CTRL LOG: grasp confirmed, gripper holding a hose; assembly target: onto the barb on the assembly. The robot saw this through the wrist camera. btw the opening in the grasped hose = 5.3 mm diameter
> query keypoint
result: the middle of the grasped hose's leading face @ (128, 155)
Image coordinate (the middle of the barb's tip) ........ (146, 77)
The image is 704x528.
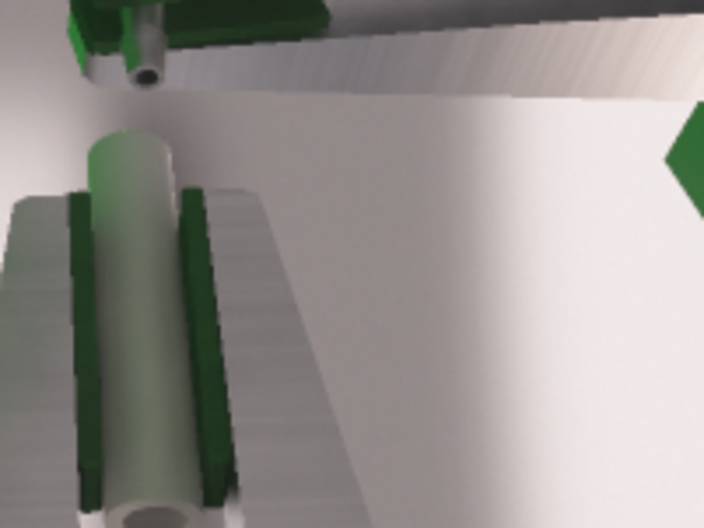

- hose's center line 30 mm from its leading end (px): (147, 422)
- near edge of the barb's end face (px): (145, 65)
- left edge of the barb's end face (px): (128, 79)
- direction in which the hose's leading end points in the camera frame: [-0.03, -0.78, 0.62]
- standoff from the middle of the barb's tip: 10.4 mm
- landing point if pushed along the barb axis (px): (123, 78)
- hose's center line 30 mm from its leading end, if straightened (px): (147, 422)
